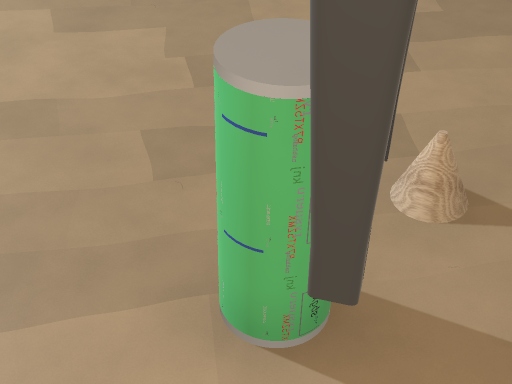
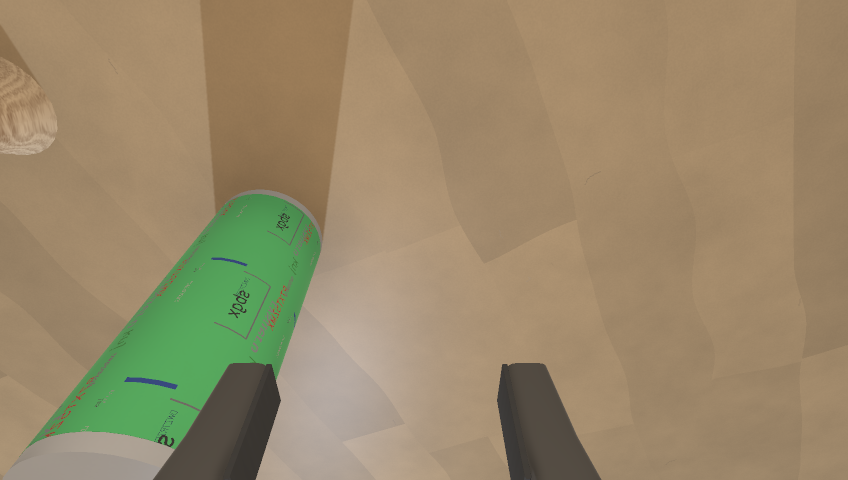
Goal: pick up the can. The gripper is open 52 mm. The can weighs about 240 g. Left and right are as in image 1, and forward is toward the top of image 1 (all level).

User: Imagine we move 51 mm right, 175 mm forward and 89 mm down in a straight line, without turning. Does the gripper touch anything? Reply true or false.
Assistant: false
